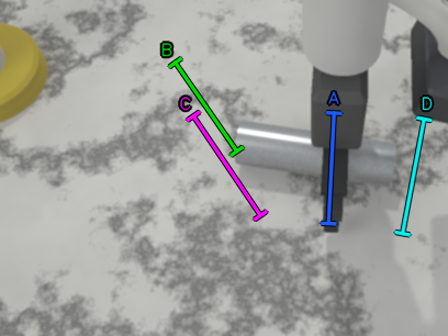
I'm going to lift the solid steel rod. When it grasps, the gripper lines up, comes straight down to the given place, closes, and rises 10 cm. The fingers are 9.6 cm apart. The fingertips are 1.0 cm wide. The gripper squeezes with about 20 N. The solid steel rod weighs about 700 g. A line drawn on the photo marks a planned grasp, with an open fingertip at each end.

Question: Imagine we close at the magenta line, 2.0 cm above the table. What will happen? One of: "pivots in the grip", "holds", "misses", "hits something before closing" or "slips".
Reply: misses
